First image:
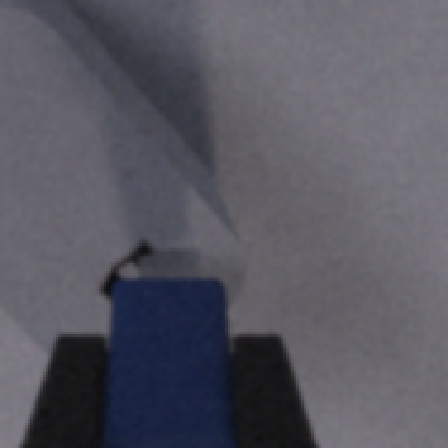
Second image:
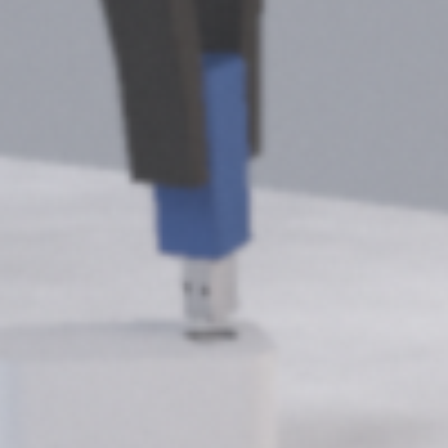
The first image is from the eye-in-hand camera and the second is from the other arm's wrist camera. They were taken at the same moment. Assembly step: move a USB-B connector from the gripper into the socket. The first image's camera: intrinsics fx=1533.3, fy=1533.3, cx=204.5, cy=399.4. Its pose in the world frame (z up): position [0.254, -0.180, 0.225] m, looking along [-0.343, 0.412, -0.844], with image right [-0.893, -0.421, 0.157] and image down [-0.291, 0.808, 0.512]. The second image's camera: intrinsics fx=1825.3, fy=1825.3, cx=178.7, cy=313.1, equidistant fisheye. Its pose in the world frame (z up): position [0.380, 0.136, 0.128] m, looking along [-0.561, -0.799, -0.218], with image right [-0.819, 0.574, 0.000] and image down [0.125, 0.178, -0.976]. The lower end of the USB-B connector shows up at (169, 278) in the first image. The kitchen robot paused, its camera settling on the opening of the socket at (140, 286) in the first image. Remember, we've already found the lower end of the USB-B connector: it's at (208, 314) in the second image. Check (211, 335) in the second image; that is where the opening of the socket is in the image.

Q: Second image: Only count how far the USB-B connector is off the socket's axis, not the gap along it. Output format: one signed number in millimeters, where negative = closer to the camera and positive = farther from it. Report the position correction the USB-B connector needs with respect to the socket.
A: -4.0

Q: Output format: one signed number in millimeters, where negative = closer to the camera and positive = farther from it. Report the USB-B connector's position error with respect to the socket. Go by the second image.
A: 4.0

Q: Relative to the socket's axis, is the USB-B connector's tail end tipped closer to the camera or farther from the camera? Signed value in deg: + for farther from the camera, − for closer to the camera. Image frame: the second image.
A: -7

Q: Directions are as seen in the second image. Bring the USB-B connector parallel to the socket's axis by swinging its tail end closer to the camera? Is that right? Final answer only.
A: no

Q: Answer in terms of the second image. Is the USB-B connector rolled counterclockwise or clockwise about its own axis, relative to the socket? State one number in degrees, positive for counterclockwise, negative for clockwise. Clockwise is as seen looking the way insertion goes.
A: -38

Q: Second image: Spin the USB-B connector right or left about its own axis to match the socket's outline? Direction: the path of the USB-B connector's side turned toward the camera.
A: right

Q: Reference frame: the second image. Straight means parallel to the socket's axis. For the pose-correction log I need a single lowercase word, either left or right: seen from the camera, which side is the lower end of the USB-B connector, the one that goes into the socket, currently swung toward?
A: right
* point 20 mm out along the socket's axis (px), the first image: (162, 366)
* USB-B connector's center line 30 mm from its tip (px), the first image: (169, 409)
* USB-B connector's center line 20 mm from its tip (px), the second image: (202, 203)
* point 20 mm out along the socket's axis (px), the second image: (212, 220)
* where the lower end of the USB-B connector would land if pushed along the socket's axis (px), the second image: (208, 330)
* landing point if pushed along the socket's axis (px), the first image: (166, 267)

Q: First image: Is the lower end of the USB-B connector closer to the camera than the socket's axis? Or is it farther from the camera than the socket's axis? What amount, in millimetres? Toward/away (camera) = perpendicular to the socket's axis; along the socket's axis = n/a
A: closer, 1.5 mm

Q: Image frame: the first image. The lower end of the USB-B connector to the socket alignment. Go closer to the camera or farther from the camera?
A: farther
